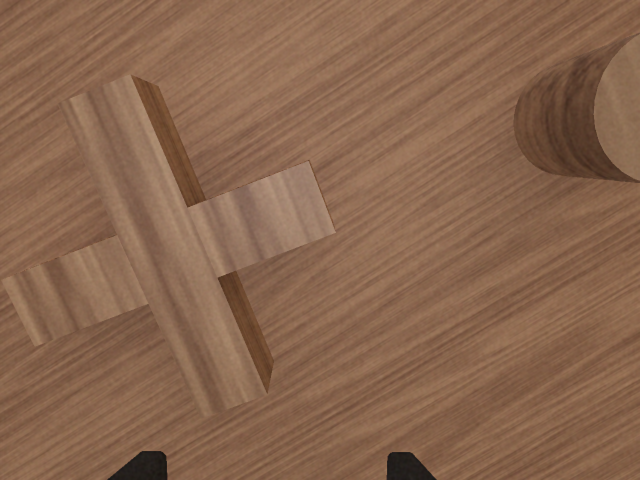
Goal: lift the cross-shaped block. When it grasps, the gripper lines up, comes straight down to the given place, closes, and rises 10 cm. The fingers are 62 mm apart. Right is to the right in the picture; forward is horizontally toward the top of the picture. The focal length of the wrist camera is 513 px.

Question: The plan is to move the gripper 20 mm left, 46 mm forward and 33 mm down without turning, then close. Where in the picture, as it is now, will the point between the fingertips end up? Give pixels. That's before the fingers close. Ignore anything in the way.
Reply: [222, 287]

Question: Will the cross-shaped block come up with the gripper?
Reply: No.
